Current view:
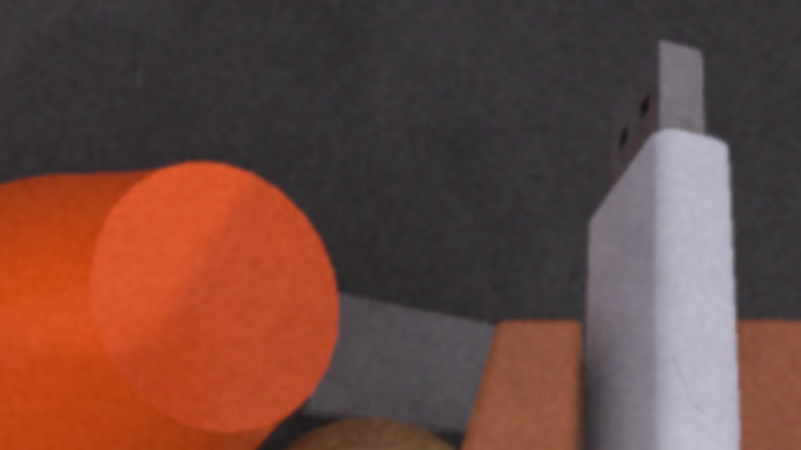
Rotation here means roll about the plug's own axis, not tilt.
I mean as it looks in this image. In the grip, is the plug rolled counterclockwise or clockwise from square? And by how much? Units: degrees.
Clockwise, 23°

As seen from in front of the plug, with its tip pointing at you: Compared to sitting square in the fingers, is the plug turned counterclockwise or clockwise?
Counterclockwise

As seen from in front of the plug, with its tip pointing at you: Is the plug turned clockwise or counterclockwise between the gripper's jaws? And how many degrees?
Counterclockwise, 23°
